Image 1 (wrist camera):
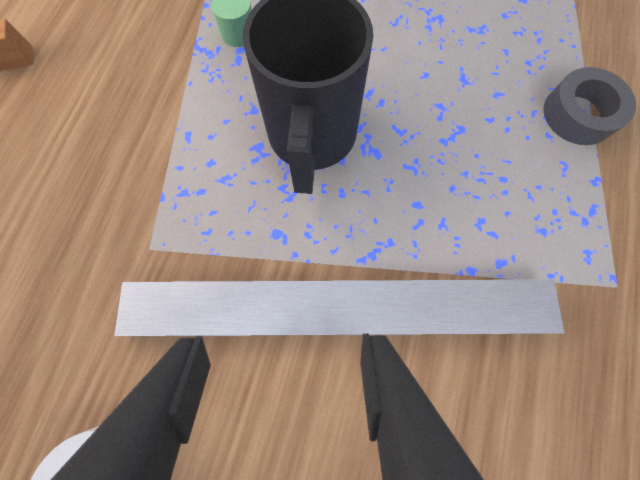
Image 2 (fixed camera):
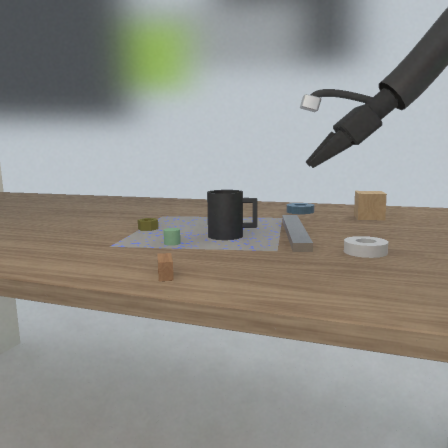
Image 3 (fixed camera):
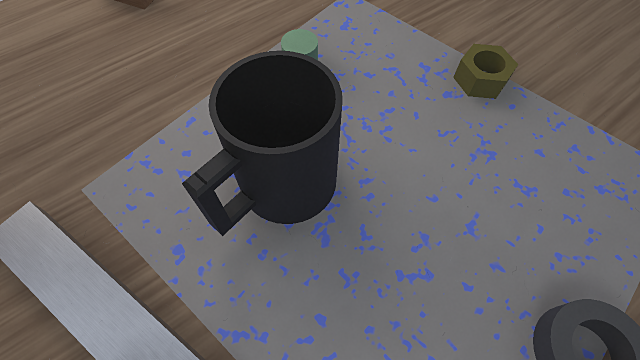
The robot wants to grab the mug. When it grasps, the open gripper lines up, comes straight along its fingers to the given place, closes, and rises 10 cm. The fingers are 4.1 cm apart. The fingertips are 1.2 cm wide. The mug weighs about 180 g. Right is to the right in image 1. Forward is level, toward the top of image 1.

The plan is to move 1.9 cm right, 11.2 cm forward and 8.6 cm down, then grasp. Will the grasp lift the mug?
No.

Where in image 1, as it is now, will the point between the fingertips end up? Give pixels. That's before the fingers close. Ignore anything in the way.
(336, 146)

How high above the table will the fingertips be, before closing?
5.0 cm

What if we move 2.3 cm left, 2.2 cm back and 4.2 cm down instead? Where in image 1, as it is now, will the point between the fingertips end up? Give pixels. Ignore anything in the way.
(231, 408)

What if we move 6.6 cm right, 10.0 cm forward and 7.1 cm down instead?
(425, 151)
